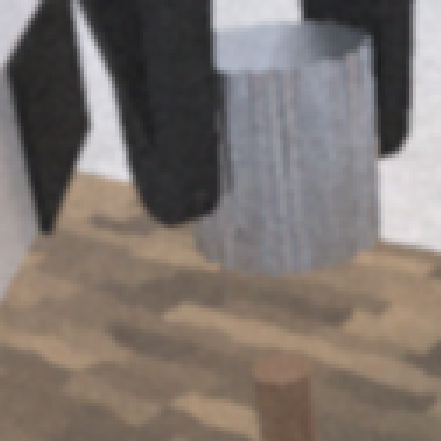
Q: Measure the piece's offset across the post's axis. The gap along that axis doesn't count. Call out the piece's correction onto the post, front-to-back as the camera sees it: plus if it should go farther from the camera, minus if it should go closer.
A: +1.6 mm

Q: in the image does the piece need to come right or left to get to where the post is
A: left

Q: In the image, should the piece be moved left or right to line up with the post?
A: Left
